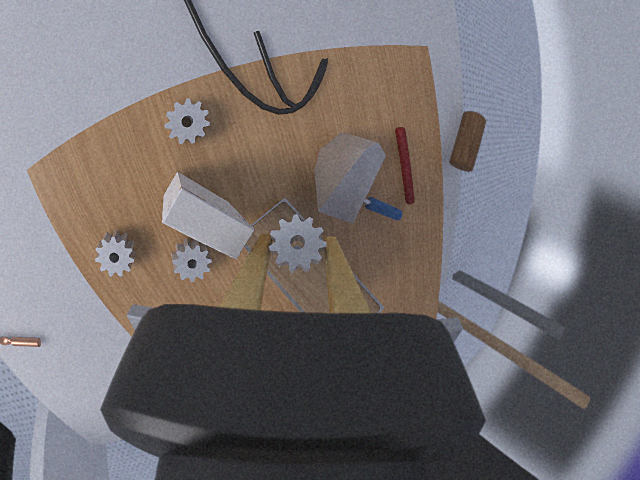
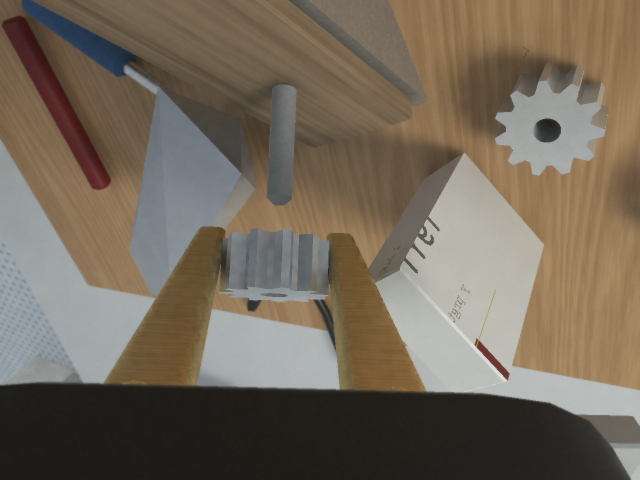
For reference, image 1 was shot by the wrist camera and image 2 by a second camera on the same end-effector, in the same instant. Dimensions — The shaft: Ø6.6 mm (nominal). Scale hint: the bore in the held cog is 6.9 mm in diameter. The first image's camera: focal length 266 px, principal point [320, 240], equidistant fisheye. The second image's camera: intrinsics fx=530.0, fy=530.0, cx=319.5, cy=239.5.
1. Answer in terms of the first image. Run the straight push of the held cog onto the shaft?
Yes. It's lined up and straight, so push it straight on.
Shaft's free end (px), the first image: [297, 251]
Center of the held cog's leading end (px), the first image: [297, 247]
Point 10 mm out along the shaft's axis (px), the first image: [297, 247]
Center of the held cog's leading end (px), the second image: [277, 242]
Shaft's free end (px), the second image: [278, 203]
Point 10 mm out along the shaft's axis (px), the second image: [277, 241]
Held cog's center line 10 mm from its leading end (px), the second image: [275, 281]
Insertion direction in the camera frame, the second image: [0.03, -0.97, 0.23]
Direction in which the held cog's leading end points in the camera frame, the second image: [0.03, -0.97, 0.23]
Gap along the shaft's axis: 10 mm
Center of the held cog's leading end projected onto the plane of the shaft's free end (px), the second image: [278, 203]
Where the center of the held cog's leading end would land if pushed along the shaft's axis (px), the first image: [297, 250]
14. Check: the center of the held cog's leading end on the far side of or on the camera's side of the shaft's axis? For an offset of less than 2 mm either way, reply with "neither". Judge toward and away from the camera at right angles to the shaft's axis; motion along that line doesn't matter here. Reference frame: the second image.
neither
